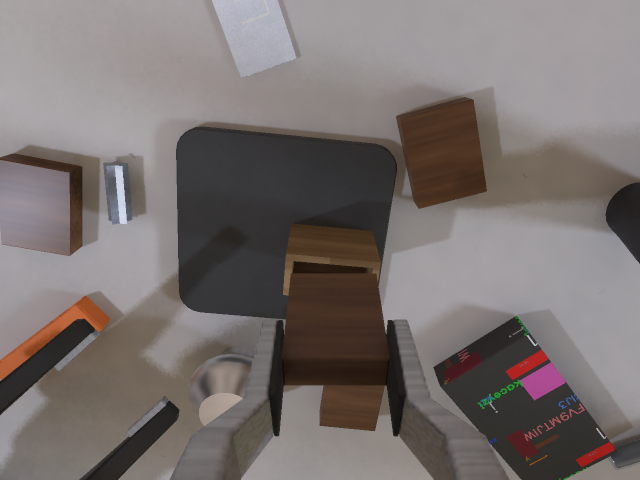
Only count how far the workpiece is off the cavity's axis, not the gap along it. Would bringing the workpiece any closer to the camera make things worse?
Yes
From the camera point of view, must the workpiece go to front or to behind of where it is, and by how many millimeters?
To behind, 4.6 mm
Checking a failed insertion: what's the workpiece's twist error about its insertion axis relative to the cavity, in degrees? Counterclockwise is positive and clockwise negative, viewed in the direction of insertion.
6°
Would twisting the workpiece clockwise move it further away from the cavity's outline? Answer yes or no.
No
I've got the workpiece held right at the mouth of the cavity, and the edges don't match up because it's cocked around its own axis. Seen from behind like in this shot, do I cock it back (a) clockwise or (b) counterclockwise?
a
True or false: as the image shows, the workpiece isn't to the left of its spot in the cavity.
True
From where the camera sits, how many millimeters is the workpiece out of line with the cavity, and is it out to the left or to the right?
0.7 mm, to the right
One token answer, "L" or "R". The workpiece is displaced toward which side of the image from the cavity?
R
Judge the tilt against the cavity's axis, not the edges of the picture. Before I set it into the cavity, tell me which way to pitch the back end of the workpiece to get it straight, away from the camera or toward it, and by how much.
Toward the camera by 11°
